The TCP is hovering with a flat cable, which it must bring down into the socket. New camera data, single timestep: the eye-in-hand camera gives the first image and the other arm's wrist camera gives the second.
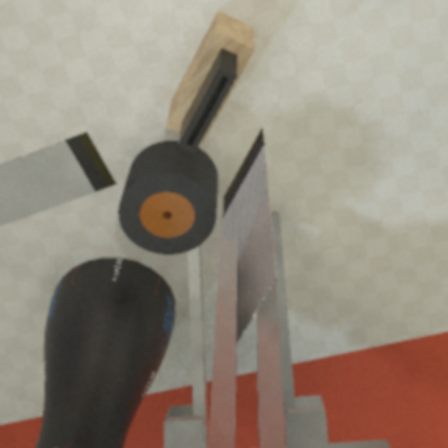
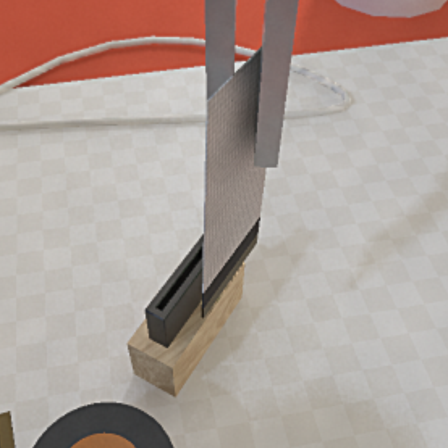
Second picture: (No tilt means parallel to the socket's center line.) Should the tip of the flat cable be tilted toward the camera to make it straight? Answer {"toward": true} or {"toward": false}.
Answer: {"toward": false}
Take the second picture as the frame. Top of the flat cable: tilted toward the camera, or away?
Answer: Away
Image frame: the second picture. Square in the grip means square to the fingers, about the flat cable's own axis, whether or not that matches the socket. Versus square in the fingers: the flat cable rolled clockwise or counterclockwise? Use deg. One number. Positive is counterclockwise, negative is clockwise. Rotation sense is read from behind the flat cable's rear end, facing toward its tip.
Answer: -26.5
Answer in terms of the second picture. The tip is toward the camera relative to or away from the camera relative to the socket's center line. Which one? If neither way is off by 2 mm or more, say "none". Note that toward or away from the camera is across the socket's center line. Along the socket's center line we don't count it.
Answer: Toward
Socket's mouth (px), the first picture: (206, 112)
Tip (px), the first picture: (242, 163)
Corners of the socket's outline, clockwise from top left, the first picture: (223, 76), (228, 78), (191, 146), (186, 144)
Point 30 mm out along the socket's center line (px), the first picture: (200, 169)
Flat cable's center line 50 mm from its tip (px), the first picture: (246, 290)
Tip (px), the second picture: (230, 278)
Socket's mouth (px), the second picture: (187, 270)
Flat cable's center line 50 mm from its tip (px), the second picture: (244, 107)
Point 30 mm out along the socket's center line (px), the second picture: (184, 196)
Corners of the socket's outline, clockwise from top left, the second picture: (210, 235), (216, 237), (161, 310), (156, 307)
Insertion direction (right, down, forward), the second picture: [0.01, 0.59, 0.80]
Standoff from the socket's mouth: 12.6 mm
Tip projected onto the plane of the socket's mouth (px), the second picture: (229, 305)
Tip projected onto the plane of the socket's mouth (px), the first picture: (242, 139)
